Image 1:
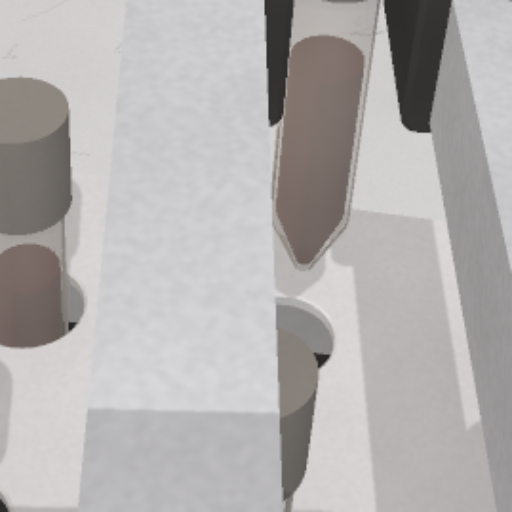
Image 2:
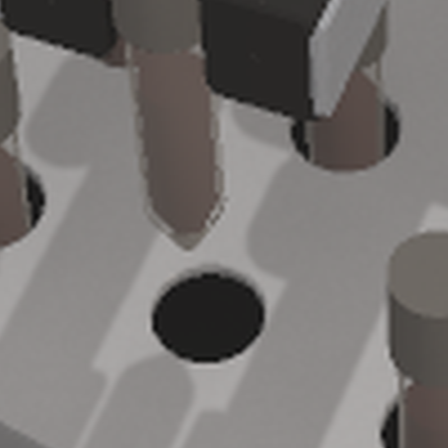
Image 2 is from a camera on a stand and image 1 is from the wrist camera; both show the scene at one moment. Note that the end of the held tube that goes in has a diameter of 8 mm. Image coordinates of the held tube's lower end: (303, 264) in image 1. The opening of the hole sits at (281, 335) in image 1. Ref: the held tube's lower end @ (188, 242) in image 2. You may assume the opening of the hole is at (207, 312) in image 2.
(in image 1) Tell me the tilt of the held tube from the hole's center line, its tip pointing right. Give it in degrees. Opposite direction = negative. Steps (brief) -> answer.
Tip at (303, 264)
30 mm back along its center line: (330, 34)
If it were straight, that would be at (329, 34)
The difference has a component of 0.3 px right
At about 11.2 px/mm, that's 0.3 / 11.2 = 0.0 mm
Its top leans asin(0.0 / 30) = 0° that way
Answer: 0

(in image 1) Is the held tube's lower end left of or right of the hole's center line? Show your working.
Tip at (303, 264), hole at (281, 335)
Gap along the axis ≈ 11.5 mm
Pushed straight in, it lands at (295, 336)
Its miss has a component of 13.9 px right
Scale that way ≈ 9.3 px/mm
Offset = 13.9 / 9.3 = 1.5 mm
Answer: Right

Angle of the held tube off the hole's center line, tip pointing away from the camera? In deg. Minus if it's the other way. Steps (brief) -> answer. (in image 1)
Tip at (303, 264)
30 mm back along its center line: (330, 34)
If it were straight, that would be at (329, 34)
The difference has a component of 0.0 px farther from the camera
At about 6.74 px/mm, that's 0.0 / 6.74 = 0.0 mm
Its top leans asin(0.0 / 30) = 0° that way
Answer: 0
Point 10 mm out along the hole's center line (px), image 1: (287, 272)
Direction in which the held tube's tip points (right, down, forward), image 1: [-0.14, 0.78, 0.61]
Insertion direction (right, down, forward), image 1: [-0.14, 0.78, 0.61]
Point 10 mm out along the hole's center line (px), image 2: (202, 257)
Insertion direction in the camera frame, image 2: [0.06, 0.66, 0.75]
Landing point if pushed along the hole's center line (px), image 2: (194, 306)

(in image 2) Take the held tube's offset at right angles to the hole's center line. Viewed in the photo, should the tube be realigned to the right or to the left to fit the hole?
Right

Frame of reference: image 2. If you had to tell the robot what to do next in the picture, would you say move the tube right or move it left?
I'd say move it right.
